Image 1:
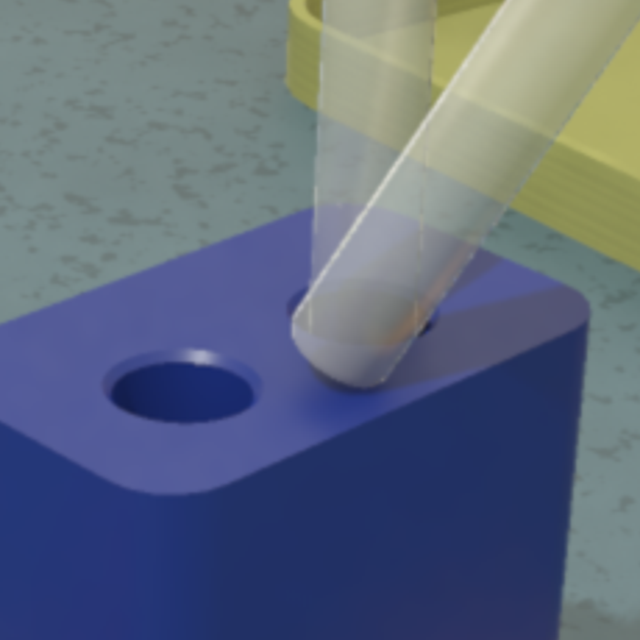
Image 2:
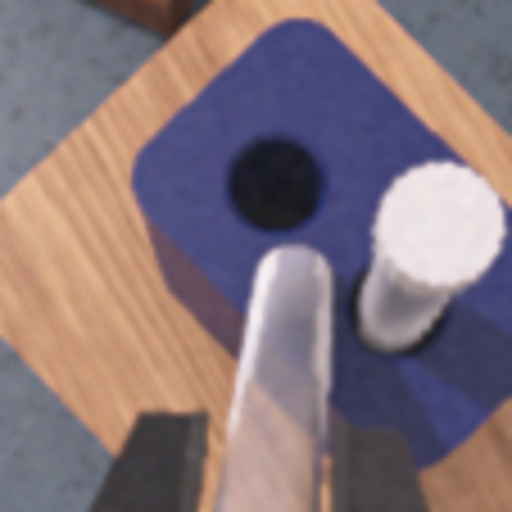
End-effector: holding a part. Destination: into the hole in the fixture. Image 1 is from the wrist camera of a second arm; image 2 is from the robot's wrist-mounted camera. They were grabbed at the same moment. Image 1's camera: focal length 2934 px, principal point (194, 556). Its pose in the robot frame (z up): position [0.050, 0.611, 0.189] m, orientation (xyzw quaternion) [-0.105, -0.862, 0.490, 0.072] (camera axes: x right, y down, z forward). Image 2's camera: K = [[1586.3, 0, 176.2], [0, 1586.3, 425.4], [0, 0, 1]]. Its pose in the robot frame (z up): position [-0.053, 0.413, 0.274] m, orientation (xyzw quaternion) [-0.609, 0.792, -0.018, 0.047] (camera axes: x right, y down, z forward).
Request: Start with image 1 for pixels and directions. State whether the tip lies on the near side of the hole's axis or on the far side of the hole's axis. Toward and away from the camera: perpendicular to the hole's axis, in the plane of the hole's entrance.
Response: far side

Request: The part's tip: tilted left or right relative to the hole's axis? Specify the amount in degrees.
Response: left, 29°

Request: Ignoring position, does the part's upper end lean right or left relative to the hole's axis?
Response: right

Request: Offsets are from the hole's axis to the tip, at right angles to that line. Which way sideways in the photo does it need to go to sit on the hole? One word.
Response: left

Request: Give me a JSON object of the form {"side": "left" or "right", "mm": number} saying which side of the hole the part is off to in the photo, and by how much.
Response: {"side": "right", "mm": 12.8}

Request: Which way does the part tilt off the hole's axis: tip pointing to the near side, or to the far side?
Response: far side

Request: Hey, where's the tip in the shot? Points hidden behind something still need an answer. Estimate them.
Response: (335, 353)

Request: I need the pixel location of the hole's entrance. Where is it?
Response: (182, 385)

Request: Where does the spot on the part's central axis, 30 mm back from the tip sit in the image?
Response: (530, 71)

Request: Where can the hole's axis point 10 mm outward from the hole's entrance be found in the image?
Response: (184, 278)

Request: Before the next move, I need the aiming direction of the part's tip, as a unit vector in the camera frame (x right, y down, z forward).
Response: [-0.49, 0.72, 0.49]

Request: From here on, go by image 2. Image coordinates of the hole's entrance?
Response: (276, 183)

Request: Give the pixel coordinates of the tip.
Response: (294, 280)

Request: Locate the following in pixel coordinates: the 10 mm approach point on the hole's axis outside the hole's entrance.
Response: (277, 164)

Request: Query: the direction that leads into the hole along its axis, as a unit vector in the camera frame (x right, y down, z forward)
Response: [0.05, 0.09, 0.99]

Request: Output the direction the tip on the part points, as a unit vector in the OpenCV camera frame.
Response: [0.11, -0.40, 0.91]

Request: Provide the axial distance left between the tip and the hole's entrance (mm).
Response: 2.2 mm

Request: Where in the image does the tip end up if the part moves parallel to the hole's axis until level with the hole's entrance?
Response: (294, 283)

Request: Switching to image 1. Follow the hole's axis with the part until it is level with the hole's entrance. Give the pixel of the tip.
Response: (333, 377)

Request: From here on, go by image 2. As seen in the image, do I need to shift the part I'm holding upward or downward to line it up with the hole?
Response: upward
